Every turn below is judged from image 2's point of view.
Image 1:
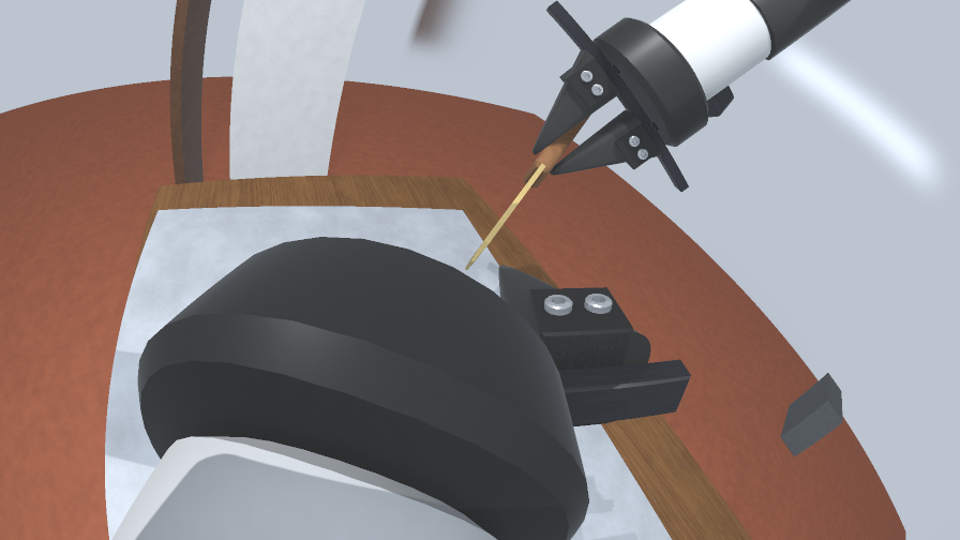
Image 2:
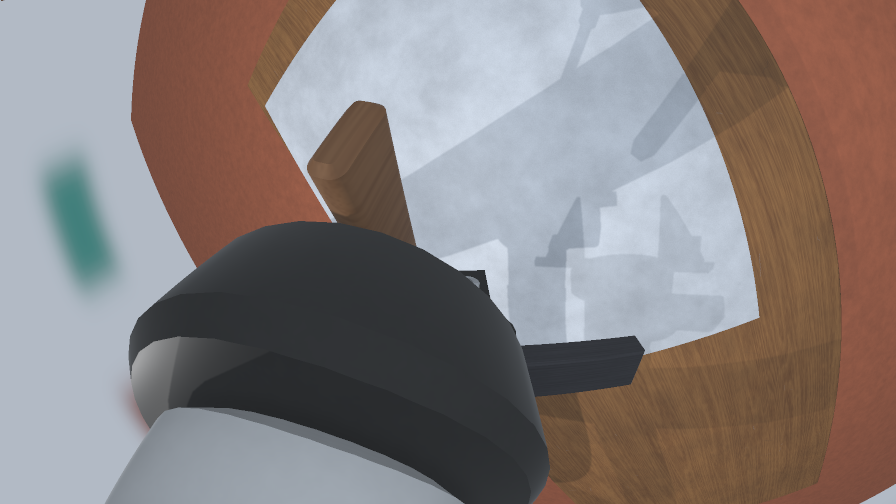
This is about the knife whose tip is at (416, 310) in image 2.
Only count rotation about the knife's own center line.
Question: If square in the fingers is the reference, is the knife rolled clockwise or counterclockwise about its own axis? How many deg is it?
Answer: 20 deg clockwise
